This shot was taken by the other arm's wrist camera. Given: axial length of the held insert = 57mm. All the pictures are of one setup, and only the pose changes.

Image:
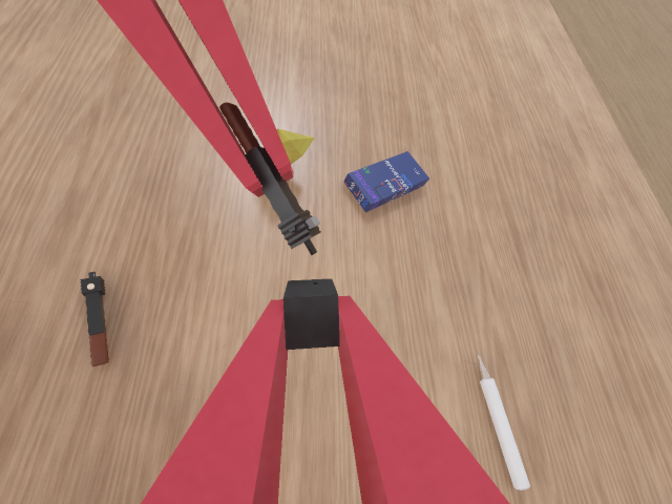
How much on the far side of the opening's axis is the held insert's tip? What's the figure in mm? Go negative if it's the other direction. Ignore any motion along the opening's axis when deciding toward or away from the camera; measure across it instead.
1.3

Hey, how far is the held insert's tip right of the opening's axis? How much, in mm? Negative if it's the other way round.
-0.1

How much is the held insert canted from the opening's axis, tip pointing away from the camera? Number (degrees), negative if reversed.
-6
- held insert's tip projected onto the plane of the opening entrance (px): (315, 282)

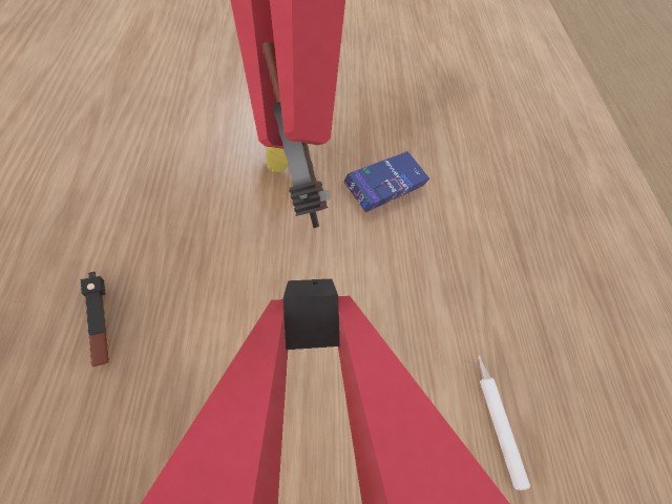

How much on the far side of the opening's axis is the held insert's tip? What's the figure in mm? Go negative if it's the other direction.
-0.5

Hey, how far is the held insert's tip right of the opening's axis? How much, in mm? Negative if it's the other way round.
1.0

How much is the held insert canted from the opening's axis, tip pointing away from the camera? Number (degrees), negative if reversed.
2
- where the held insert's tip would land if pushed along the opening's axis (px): (318, 283)

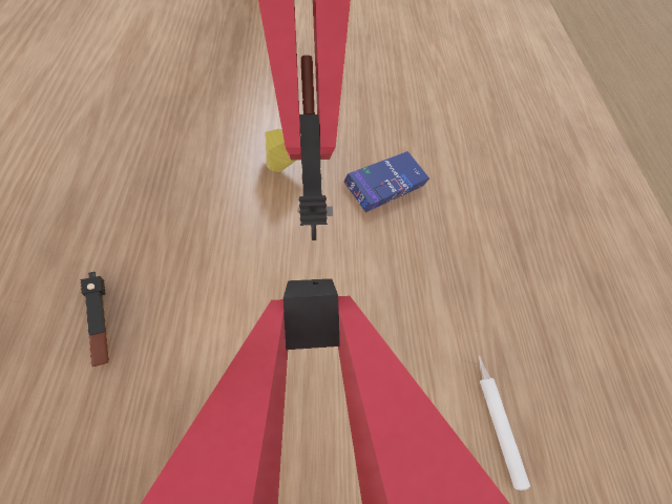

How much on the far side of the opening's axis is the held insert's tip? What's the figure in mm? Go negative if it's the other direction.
0.0

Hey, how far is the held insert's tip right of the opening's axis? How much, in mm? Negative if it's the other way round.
0.0

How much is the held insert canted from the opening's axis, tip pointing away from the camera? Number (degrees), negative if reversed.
0
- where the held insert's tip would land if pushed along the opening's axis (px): (315, 283)

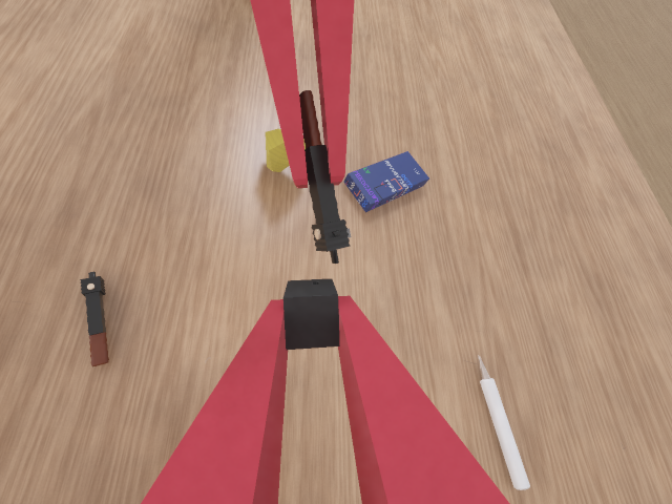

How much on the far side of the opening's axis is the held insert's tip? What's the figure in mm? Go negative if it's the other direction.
3.3

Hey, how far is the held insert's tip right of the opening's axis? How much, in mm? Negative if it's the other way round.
7.1

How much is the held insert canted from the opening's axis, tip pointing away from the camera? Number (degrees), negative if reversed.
0
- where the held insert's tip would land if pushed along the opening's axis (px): (336, 280)

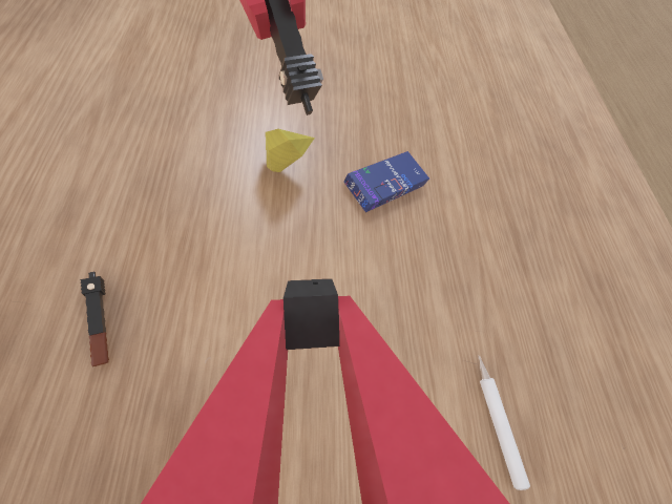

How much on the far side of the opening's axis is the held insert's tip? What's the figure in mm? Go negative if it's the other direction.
-7.0

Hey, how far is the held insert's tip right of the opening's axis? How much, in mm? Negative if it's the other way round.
0.2

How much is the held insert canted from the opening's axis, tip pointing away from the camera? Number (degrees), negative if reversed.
-2
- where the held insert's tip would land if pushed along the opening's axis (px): (316, 287)

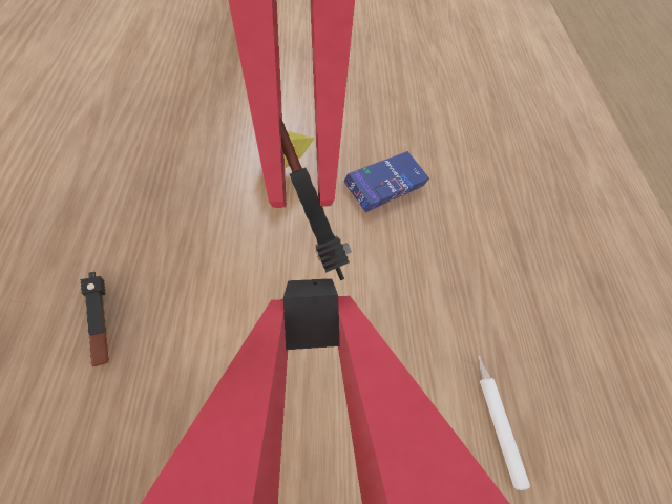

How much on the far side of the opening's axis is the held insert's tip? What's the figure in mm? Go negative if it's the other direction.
2.6

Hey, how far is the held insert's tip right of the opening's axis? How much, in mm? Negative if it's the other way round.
9.2
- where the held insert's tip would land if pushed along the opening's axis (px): (342, 280)

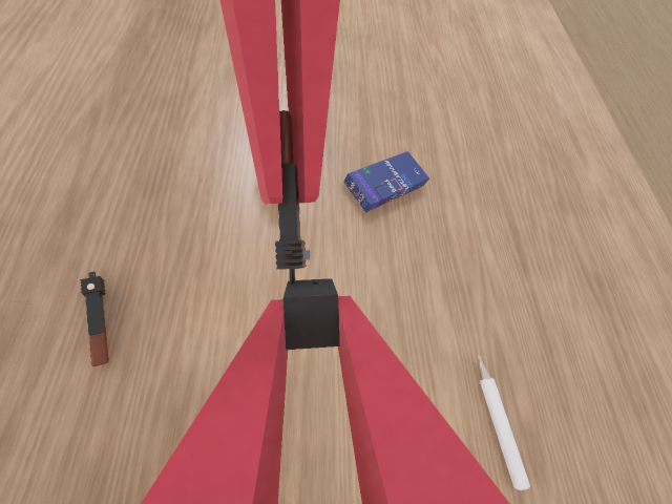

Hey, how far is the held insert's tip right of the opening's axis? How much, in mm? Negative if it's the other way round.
-8.0

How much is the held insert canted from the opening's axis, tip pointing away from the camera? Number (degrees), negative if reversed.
-6
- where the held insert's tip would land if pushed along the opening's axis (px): (292, 284)
